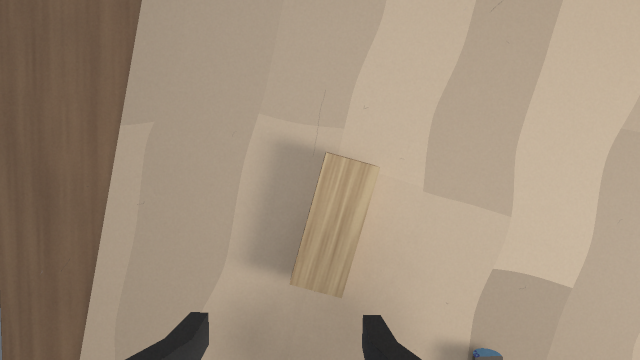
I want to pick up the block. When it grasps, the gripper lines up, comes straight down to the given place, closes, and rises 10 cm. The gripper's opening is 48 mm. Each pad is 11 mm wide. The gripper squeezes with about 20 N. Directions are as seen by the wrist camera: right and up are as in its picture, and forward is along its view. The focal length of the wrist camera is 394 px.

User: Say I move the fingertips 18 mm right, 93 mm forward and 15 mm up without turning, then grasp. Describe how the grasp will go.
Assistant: It's held firmly, and lifts cleanly.
